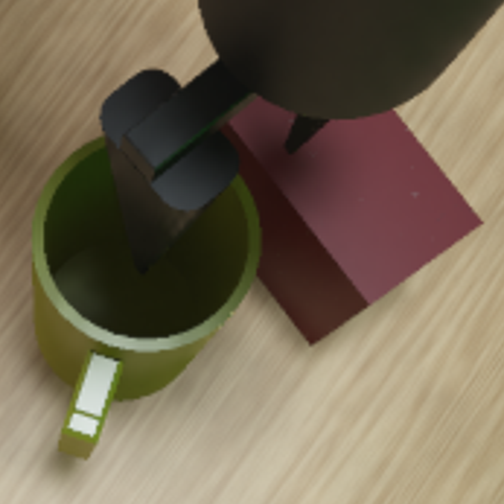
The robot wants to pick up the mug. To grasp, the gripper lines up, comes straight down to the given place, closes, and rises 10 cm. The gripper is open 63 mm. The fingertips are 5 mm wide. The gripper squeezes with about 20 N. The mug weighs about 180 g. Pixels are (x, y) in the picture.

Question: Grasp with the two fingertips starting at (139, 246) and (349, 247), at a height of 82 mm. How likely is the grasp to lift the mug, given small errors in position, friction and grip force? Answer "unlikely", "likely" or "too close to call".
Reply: too close to call
